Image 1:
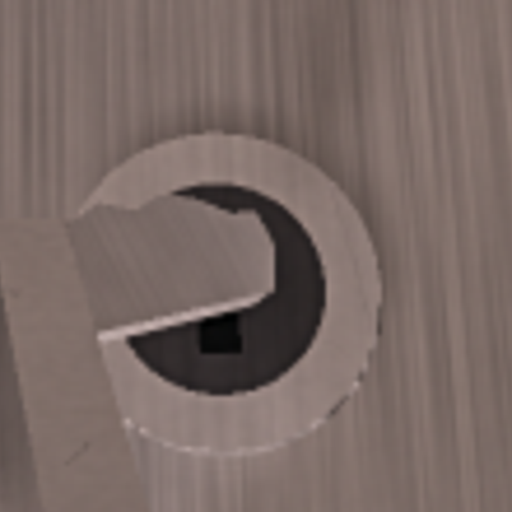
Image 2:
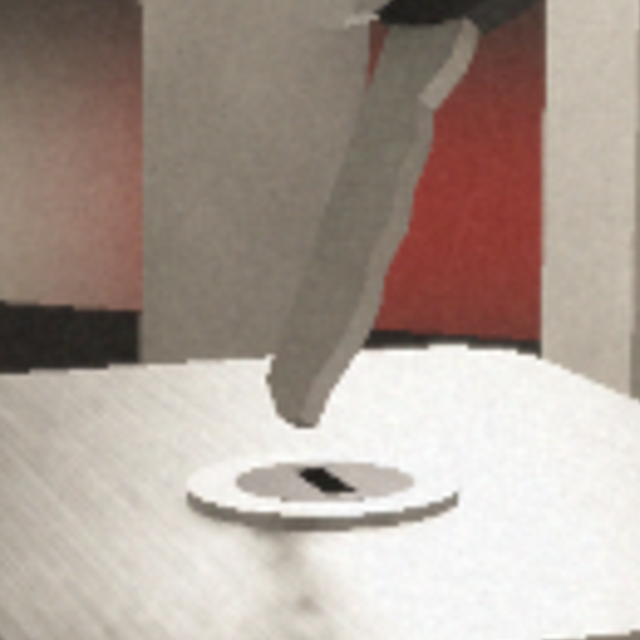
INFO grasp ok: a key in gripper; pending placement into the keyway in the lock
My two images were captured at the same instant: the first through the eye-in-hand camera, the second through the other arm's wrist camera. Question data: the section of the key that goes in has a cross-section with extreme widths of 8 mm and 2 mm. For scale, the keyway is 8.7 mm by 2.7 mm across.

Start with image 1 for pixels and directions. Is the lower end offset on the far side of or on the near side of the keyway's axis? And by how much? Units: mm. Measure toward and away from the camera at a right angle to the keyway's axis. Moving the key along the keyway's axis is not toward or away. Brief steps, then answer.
Image 1: lower end at (253,236), keyway at (217,287)
Image 2: lower end at (297,423), keyway at (324,481)
Let g be the gap along the axis, d the offset away from image 1's camera, and s the offset to the right in image 1
s ≈ 3.0 mm
In image 1 it looks 2.6 mm out along the axis: 0.27 g + 0.96 d - 0.03 s = 2.6
In image 2 it looks 4.4 mm out along the axis: 0.97 g - 0.2 d - 0.11 s = 4.4
Solving: g = 5.2 mm, d = 1.4 mm
So: Far side, 1.4 mm
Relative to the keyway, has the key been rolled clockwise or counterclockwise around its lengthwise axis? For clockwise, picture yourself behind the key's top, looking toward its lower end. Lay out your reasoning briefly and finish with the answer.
Across its lower end, its midline runs from (244,219) to (262,252)
Matched to the keyway, that would run from (250,217) to (256,255)
So it's rolled about 24° counterclockwise
So: Counterclockwise
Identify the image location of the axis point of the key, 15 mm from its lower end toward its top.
(130,261)
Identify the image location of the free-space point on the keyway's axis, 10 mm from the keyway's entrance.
(206,243)
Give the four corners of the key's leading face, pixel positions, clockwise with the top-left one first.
(232,226), (255,211), (274,245), (251,260)
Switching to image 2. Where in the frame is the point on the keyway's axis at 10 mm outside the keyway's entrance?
(323,352)
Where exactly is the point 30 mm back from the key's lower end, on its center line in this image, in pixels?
(418,75)
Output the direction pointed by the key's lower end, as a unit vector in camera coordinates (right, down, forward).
[-0.30, 0.92, -0.27]
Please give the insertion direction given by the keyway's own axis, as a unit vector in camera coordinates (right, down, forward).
[-0.01, 0.97, 0.24]
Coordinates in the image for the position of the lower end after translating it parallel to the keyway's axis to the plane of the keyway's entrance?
(298,489)
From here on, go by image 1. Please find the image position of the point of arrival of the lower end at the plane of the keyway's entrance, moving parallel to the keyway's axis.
(258,258)
